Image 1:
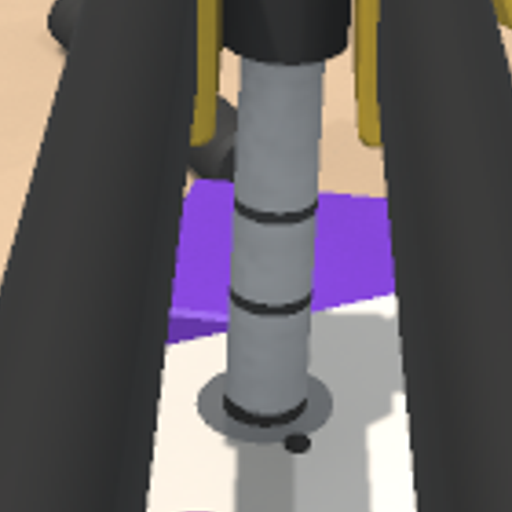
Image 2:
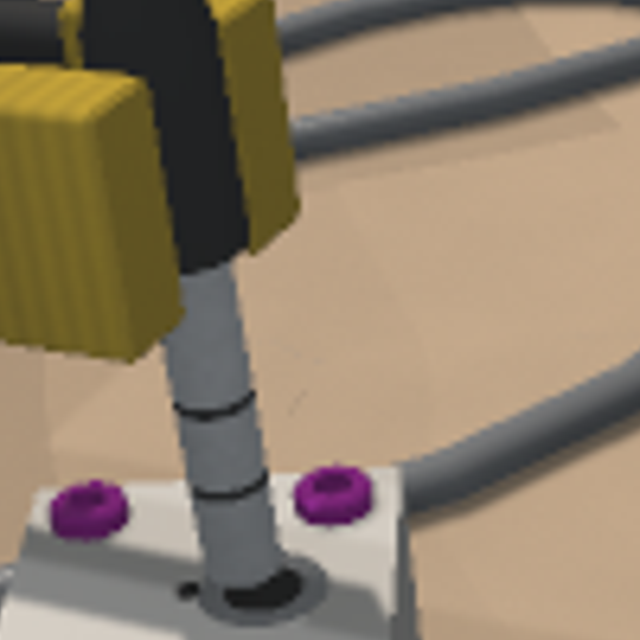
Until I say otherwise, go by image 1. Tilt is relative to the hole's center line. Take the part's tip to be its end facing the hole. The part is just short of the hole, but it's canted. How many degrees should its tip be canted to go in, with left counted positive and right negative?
-2°
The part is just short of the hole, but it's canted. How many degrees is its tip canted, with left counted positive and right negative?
+2°
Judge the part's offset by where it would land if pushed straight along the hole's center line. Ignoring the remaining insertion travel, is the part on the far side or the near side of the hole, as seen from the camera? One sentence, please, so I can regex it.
It is on the near side.
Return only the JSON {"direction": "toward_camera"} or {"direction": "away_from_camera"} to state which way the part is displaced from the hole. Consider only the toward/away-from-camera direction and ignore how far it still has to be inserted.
{"direction": "toward_camera"}
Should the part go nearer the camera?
No
